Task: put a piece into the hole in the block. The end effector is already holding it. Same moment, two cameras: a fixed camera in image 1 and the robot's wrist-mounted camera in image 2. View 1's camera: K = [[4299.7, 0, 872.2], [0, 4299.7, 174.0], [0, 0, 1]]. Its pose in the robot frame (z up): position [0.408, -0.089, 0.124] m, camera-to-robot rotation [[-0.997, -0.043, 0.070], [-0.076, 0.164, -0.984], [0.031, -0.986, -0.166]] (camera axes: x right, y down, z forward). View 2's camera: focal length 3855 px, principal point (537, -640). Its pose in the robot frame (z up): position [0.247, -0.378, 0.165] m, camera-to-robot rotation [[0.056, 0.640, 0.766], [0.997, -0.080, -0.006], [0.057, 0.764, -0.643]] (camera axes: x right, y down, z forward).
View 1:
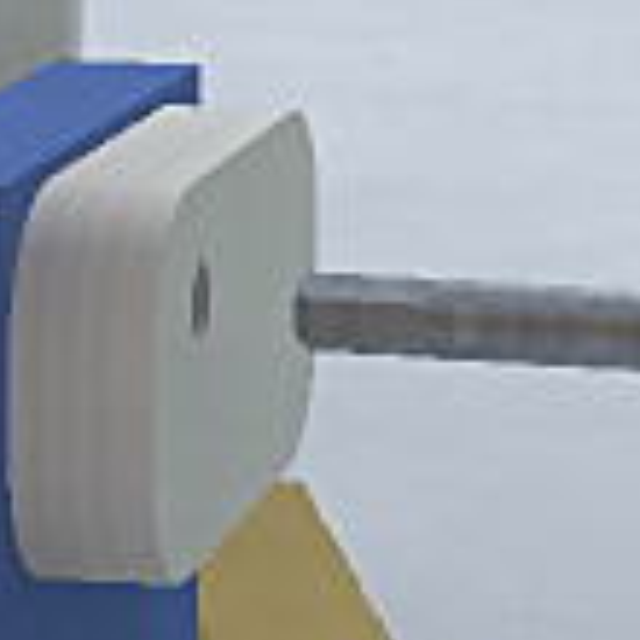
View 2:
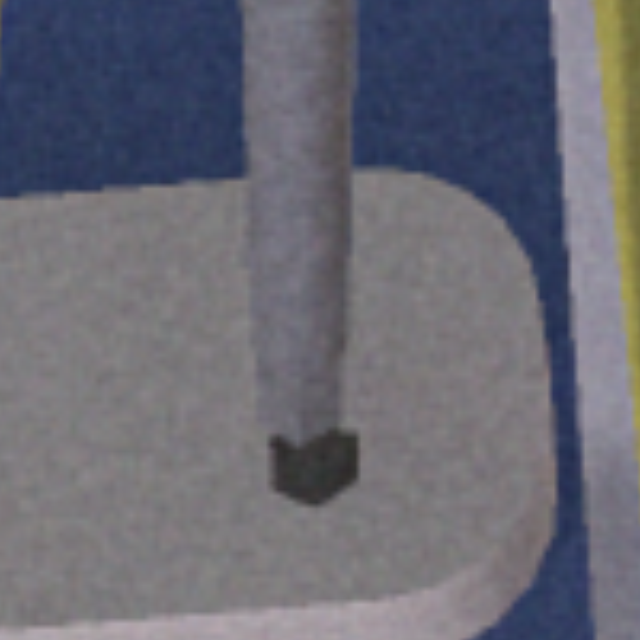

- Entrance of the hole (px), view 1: (201, 302)
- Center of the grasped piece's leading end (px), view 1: (302, 311)
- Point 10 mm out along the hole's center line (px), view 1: (334, 308)
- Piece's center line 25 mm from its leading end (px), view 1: (630, 330)
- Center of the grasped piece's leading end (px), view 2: (299, 403)
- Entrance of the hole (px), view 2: (313, 459)
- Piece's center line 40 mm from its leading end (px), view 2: (298, 86)
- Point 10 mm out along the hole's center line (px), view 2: (296, 391)
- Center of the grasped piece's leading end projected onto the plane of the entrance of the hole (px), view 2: (312, 455)
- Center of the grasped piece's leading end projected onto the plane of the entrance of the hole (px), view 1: (201, 306)
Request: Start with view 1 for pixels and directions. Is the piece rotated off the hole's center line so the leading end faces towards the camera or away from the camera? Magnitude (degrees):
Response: Away, 6°
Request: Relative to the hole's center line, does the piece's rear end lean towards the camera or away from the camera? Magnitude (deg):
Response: Towards, 6°
